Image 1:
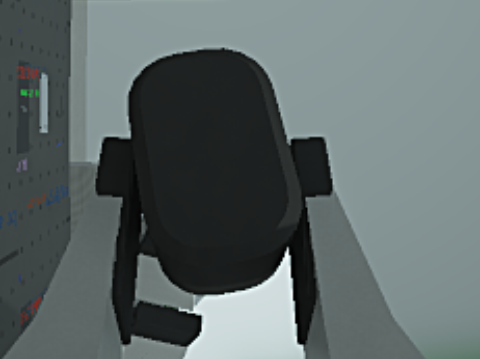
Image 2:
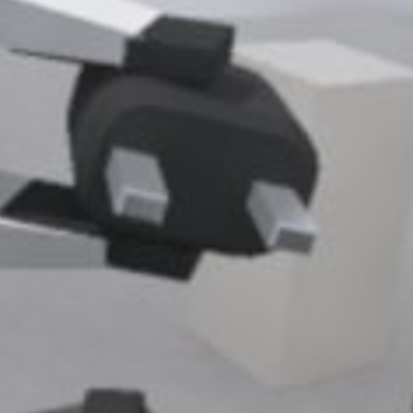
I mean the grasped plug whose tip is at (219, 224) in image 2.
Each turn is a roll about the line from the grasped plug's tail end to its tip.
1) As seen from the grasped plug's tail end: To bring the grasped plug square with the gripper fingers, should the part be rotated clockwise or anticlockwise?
Clockwise
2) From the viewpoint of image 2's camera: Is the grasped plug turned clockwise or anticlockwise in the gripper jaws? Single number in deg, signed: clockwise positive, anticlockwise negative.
+11
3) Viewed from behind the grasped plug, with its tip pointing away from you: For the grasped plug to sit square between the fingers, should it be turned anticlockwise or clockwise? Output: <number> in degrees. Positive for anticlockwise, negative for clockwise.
-11
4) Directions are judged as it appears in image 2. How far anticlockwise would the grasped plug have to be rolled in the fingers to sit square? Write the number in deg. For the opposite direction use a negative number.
+11
